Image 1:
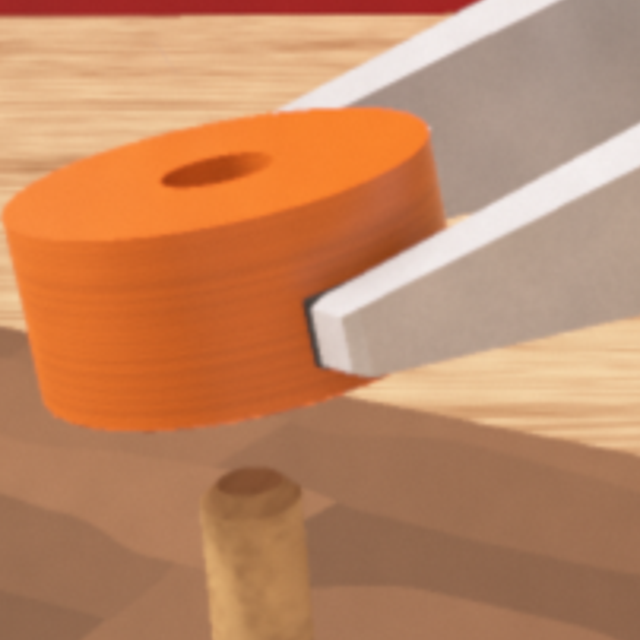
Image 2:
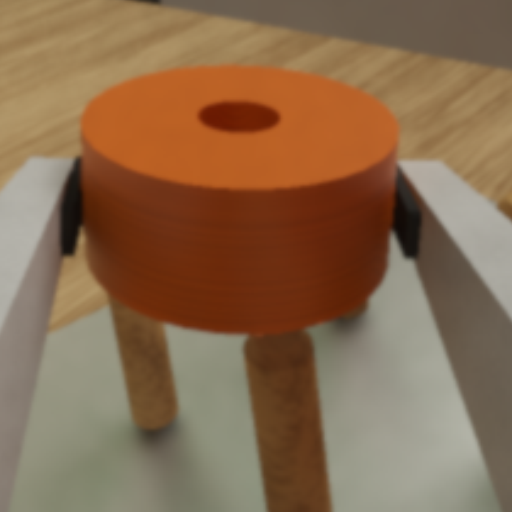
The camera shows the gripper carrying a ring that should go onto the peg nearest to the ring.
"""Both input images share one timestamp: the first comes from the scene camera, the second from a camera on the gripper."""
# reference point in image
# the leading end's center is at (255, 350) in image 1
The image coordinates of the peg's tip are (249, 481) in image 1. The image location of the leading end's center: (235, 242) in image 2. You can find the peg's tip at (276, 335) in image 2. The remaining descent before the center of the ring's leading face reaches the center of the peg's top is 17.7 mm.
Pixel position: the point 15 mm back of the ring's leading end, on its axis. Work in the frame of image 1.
(228, 221)

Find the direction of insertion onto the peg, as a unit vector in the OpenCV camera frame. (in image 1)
[0.03, 0.95, 0.32]

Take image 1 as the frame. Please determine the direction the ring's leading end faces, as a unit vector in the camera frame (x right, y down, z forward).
[0.15, 0.96, 0.23]

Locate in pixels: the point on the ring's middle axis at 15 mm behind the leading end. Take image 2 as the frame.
(237, 153)

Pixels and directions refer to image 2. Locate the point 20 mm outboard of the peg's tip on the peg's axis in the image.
(262, 227)

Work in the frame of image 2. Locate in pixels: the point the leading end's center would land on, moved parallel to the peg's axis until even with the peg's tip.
(249, 337)

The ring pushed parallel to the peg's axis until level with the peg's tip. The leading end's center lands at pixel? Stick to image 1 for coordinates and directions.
(267, 495)

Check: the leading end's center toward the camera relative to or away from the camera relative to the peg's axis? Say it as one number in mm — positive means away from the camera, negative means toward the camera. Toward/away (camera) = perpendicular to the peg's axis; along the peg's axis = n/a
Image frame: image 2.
0.5

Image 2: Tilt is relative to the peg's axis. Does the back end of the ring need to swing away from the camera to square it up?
No

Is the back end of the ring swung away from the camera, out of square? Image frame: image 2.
Yes

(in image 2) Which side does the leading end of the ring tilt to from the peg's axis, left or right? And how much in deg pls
9° left

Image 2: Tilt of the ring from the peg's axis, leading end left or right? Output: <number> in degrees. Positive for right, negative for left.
-9
